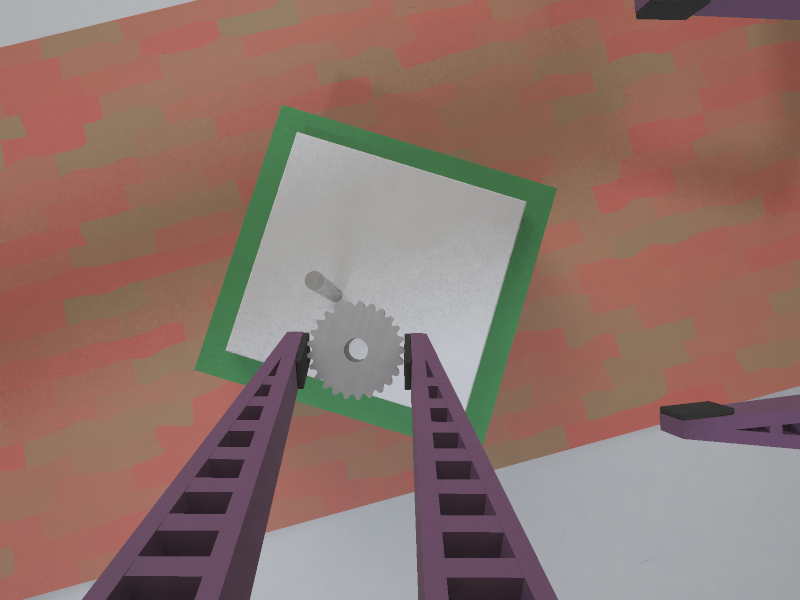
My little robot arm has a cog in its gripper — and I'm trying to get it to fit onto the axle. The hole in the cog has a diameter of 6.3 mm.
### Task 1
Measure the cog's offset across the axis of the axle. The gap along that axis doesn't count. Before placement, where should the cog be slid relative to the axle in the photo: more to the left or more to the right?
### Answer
It should be slid more to the left.
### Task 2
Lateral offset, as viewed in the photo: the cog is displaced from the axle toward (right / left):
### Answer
Right
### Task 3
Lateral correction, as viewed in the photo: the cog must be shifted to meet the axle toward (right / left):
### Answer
Left
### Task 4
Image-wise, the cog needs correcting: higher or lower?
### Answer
Higher
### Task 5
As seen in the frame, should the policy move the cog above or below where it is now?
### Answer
Above
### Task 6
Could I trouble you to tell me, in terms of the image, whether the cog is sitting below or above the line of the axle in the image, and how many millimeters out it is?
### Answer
Below, 20.5 mm
